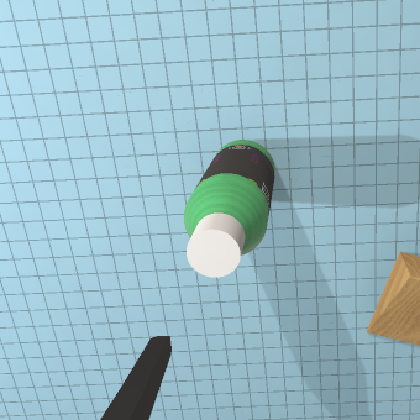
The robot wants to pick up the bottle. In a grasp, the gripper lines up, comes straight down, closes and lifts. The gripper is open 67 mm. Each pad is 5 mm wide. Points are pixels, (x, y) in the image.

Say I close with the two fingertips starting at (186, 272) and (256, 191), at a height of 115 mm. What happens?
It's held firmly, and lifts cleanly.
